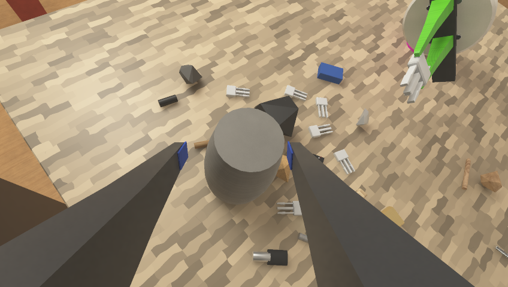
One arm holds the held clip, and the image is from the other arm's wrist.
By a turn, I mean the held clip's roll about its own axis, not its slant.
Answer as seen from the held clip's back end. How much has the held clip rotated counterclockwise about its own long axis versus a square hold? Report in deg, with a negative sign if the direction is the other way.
-12.9
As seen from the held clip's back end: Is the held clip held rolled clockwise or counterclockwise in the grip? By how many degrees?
12.9 degrees clockwise
